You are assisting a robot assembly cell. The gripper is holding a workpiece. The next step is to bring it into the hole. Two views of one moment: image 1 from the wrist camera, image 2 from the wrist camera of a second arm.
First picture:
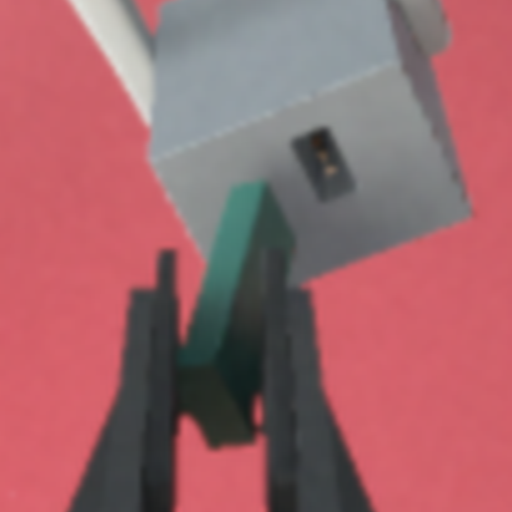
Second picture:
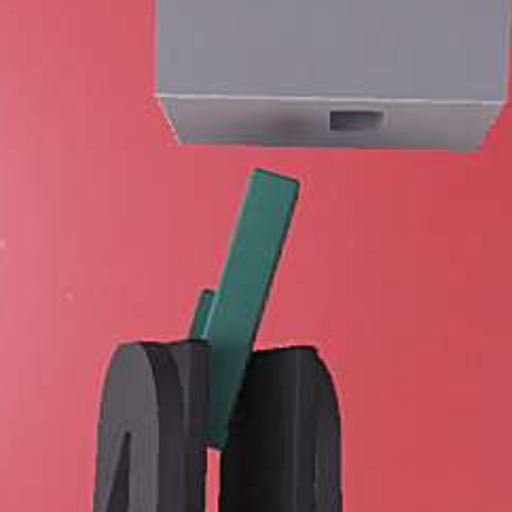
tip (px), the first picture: (264, 213)
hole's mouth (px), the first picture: (324, 165)
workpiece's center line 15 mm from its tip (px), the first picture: (234, 322)
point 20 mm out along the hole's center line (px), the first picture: (339, 289)
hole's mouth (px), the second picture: (355, 121)
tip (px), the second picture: (276, 180)
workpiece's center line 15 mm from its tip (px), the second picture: (229, 338)
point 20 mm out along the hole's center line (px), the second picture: (348, 340)
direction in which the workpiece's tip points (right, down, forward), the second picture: [0.29, -0.95, -0.07]
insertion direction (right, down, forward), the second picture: [0.03, -1.00, -0.06]
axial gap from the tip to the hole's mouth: 5.7 mm
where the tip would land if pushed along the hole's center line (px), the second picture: (278, 117)
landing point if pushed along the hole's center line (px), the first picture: (262, 180)

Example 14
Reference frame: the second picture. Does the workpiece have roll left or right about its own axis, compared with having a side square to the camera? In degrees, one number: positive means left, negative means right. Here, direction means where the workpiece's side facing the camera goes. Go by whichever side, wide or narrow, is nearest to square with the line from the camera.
+2

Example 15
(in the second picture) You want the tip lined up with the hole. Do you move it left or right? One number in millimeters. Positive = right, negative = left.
+7.0

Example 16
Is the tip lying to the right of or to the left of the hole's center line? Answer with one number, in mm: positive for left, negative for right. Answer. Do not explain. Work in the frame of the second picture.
+7.0

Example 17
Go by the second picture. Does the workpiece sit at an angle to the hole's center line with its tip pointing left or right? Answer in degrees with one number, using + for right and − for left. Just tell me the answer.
+15

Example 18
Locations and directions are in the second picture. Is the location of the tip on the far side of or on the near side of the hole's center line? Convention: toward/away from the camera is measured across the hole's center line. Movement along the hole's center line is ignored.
near side

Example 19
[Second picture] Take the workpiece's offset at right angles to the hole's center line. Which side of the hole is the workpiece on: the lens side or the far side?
the lens side

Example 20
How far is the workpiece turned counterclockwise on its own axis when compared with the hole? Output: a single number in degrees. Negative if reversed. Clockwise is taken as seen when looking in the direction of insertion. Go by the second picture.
-2

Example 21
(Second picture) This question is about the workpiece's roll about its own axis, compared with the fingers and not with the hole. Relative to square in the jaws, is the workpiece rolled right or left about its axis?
left
